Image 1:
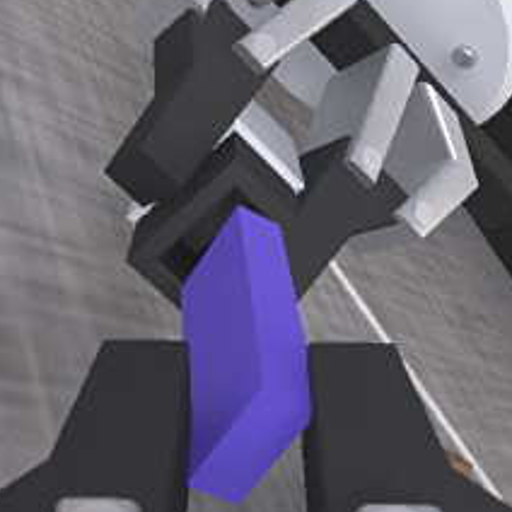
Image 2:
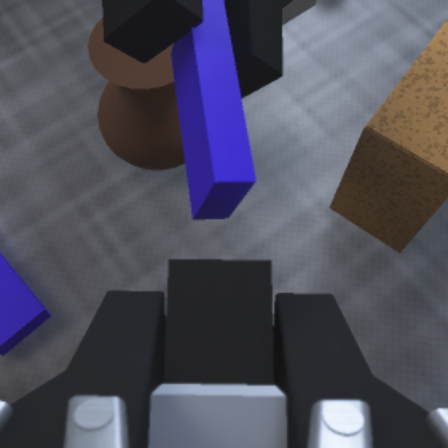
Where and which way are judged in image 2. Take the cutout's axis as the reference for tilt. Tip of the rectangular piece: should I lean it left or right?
Left.

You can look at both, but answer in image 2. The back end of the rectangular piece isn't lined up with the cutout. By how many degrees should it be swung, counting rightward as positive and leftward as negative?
+8.8°

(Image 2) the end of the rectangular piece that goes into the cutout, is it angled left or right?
right

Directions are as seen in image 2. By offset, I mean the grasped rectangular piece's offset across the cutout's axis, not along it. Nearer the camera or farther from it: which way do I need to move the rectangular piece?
Farther from it.

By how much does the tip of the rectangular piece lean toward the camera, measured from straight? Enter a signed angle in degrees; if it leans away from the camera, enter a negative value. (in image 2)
3.5°
